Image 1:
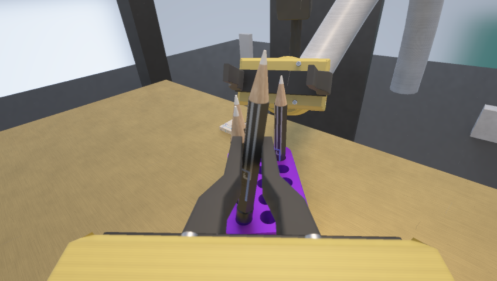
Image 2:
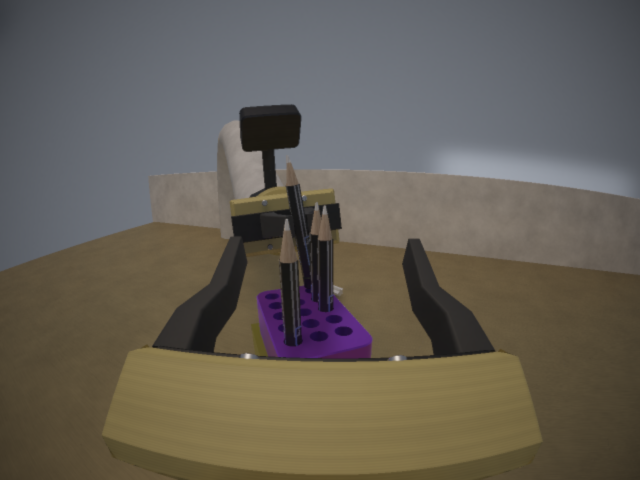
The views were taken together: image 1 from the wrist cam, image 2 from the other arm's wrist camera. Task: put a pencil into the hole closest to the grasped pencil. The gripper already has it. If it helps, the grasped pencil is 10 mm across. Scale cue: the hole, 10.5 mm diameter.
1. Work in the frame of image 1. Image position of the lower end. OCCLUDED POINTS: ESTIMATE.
(243, 217)

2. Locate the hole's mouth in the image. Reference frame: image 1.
(243, 218)

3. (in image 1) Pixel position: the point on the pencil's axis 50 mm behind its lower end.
(252, 148)

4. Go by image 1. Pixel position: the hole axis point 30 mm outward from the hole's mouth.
(240, 181)

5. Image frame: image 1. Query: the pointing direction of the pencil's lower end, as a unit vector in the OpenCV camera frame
[-0.09, 0.84, 0.54]

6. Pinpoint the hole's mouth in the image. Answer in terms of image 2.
(311, 290)

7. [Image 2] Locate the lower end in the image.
(311, 286)

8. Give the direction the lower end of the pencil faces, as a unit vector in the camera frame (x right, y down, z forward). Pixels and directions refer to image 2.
[0.15, 0.94, 0.31]

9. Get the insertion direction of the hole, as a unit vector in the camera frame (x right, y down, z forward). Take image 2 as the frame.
[0.01, 0.96, 0.28]

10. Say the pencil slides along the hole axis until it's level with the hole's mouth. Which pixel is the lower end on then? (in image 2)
(311, 289)

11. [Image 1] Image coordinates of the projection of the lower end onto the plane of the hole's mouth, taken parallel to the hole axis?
(244, 220)

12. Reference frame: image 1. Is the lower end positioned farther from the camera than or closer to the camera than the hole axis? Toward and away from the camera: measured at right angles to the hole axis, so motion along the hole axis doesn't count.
Closer

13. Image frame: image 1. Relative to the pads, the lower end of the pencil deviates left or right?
Left

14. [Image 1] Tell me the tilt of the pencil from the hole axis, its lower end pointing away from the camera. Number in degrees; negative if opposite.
1
